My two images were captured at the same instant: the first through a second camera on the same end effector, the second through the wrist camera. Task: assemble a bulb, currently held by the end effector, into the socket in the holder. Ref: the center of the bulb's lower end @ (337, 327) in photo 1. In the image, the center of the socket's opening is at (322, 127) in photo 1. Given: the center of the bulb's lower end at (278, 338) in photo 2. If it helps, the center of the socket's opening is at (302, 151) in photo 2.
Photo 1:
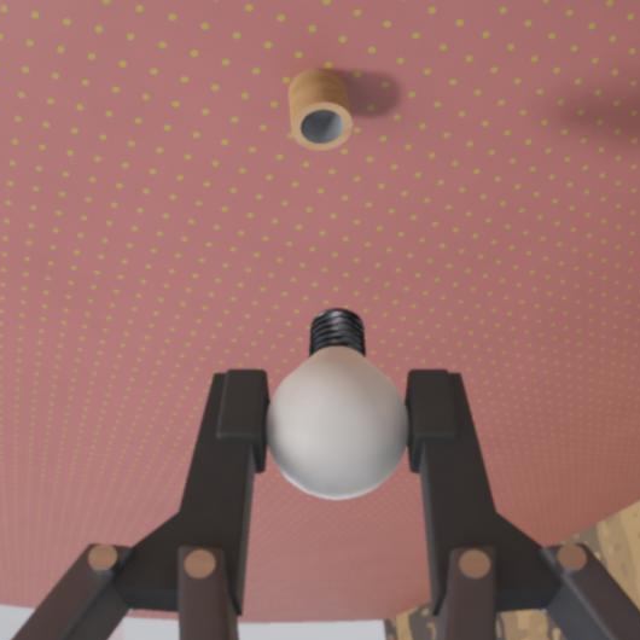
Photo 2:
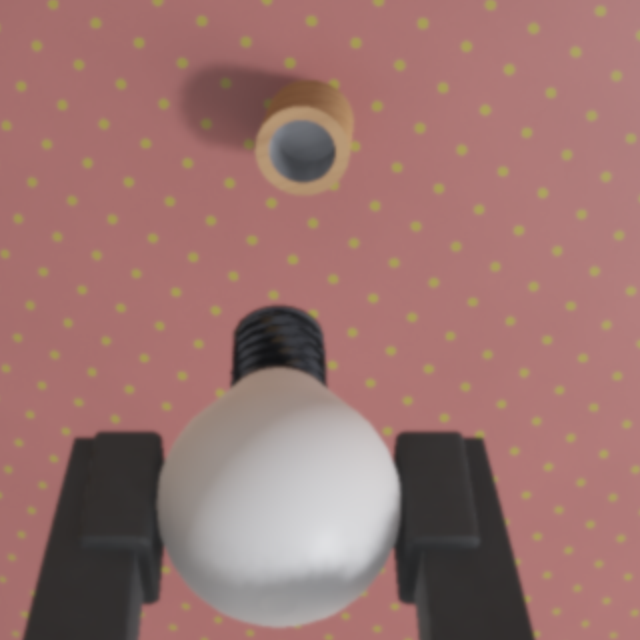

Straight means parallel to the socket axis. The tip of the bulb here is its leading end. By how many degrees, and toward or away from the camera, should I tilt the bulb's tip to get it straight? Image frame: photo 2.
10.6 degrees, away from the camera.
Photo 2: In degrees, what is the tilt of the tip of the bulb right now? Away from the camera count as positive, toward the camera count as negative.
-10.6°
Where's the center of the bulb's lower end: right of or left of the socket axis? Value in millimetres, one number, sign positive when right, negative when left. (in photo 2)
+2.9
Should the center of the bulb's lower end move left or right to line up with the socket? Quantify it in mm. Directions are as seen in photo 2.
Left, 2.9 mm
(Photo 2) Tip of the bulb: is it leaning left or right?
Left.
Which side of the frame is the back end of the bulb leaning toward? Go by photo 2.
Right
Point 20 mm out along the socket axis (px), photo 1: (328, 171)
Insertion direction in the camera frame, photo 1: [-0.10, -0.81, 0.57]
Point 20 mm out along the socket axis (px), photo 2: (292, 190)
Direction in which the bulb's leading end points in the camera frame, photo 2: [0.00, -0.68, 0.73]
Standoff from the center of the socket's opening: 70.4 mm
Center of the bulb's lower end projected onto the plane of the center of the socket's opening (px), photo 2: (318, 152)
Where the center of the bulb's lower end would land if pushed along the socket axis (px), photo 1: (311, 127)
